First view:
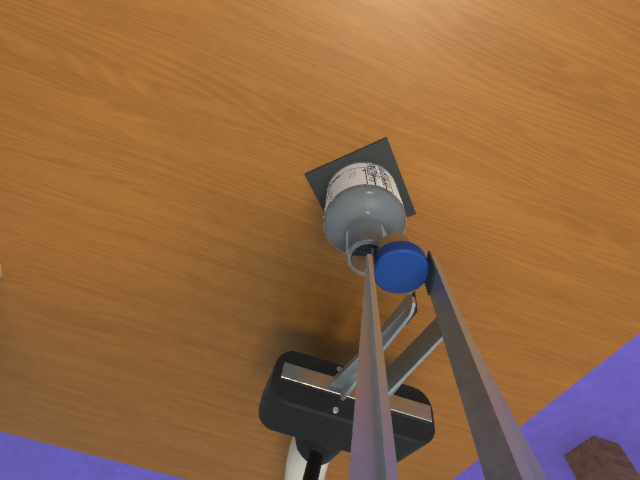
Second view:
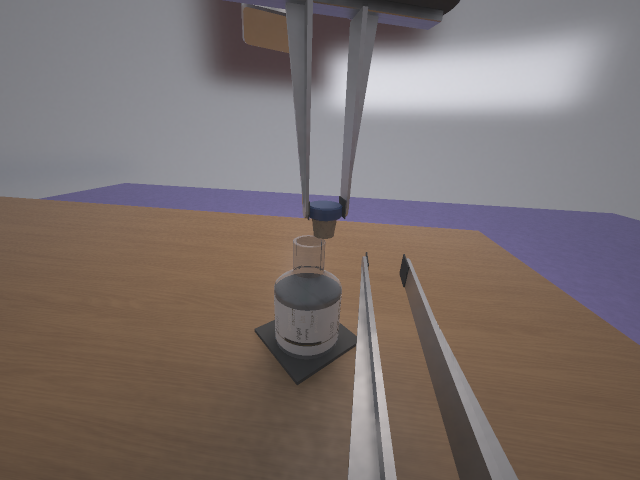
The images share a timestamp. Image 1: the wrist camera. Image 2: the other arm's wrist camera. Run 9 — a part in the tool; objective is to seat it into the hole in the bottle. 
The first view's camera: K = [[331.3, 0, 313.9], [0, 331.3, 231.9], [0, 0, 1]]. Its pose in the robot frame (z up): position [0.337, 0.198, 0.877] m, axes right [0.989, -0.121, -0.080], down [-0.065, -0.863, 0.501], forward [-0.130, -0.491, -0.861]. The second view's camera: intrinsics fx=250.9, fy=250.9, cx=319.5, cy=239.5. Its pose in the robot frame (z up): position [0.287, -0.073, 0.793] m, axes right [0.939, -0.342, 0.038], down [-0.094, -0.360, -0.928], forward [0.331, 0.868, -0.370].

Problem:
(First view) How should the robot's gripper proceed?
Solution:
Shift the part 15.4 mm to the left and 6.2 mm away from the viewer. Then slide it straight in.
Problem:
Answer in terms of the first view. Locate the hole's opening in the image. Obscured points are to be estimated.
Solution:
[368, 258]
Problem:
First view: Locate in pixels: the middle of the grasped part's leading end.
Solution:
[394, 245]
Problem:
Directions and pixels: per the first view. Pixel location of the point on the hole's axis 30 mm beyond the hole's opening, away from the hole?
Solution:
[371, 294]
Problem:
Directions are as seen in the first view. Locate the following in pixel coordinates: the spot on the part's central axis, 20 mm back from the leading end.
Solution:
[399, 267]
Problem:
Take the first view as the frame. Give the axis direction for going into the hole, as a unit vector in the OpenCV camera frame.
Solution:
[0.08, -0.50, 0.86]
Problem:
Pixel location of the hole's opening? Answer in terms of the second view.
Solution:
[309, 240]
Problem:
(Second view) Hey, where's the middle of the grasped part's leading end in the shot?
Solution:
[323, 235]
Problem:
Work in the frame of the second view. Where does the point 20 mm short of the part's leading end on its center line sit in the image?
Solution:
[324, 210]
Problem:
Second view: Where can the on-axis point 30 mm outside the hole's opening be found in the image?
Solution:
[310, 201]
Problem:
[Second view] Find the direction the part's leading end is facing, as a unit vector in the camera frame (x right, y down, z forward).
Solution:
[-0.03, 0.92, 0.38]
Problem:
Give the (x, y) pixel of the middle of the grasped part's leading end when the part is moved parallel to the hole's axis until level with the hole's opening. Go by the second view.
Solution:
[323, 235]
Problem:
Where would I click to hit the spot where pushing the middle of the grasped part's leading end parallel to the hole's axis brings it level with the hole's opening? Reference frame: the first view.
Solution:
[394, 245]
